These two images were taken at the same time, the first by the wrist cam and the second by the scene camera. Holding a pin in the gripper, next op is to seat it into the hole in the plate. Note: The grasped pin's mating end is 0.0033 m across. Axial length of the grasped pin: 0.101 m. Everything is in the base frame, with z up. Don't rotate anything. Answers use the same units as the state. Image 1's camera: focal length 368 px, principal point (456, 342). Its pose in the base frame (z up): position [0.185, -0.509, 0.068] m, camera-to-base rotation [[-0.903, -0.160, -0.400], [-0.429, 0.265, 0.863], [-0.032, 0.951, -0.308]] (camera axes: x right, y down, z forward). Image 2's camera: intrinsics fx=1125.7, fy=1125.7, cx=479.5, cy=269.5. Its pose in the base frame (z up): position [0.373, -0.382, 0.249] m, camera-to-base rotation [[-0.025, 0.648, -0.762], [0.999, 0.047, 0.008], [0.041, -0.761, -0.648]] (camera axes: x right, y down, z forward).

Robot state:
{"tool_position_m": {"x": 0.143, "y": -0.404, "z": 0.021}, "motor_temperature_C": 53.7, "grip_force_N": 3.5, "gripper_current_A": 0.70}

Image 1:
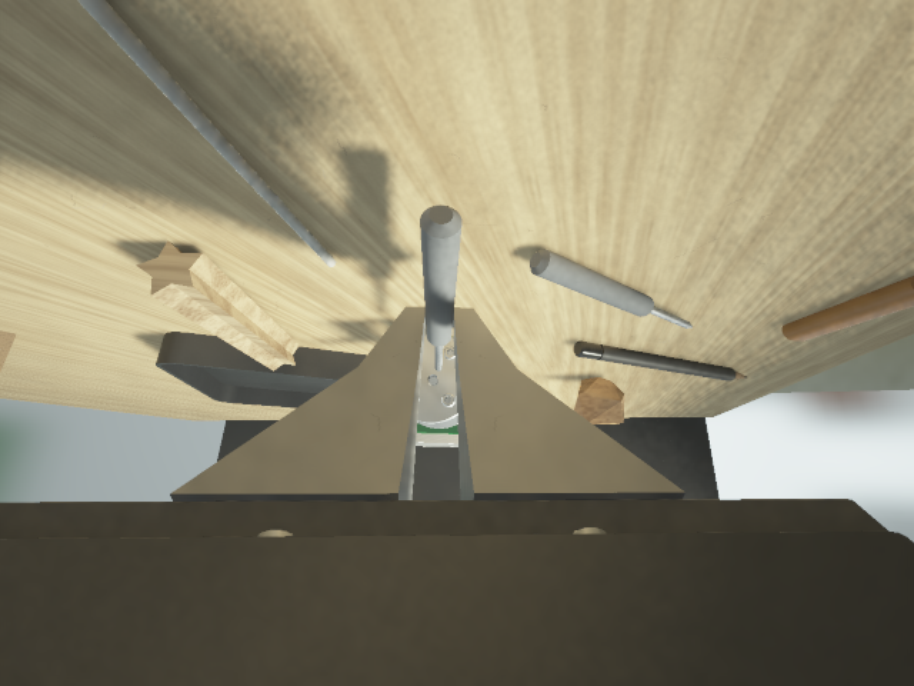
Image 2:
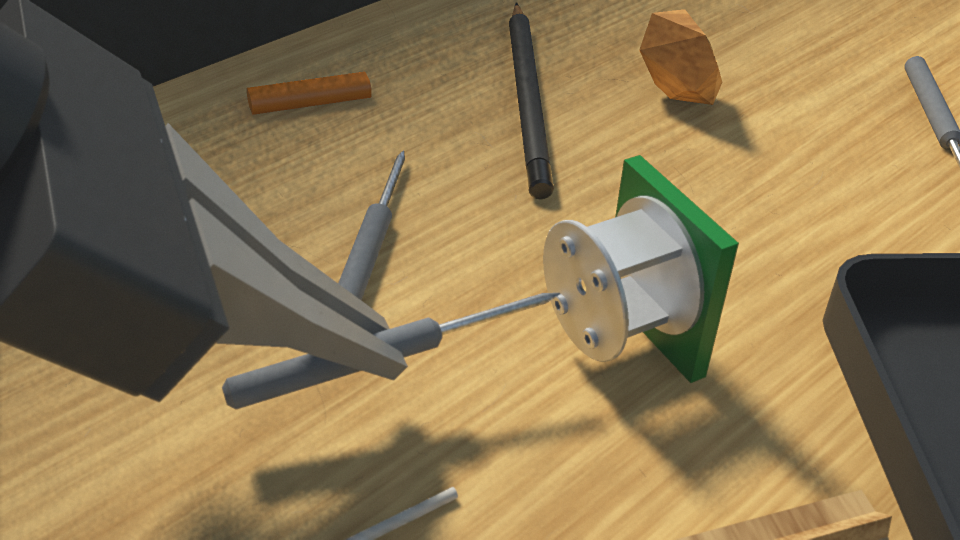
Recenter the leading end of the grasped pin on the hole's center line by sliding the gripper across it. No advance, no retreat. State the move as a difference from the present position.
{"x": 0.003, "y": 0.002, "z": 0.003}
